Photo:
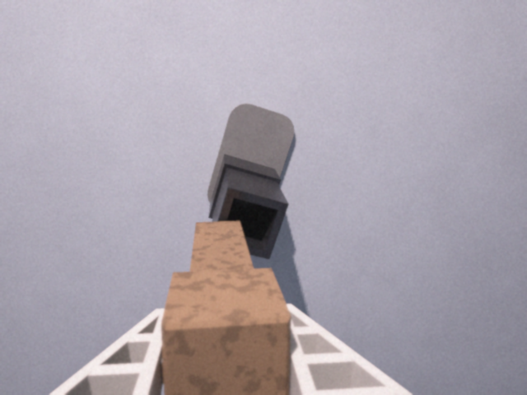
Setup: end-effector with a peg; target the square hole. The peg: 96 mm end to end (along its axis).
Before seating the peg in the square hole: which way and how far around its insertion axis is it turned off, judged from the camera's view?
counterclockwise 16.5°
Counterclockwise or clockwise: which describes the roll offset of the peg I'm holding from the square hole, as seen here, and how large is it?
Counterclockwise, 16.5°.
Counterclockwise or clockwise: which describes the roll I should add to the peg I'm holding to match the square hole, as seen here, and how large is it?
Clockwise, 16.5°.
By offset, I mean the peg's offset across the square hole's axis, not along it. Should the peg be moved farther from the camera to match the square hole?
No
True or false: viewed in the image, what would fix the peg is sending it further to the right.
True
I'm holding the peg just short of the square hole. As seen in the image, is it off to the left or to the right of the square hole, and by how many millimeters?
To the left, 15.2 mm
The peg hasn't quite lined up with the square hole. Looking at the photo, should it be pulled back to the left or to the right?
It should be pulled back to the right.
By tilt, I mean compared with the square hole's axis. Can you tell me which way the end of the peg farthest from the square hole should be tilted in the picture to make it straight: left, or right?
Left
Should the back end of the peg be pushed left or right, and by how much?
Left, 2.4°
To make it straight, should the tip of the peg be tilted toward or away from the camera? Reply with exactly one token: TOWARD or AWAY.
TOWARD
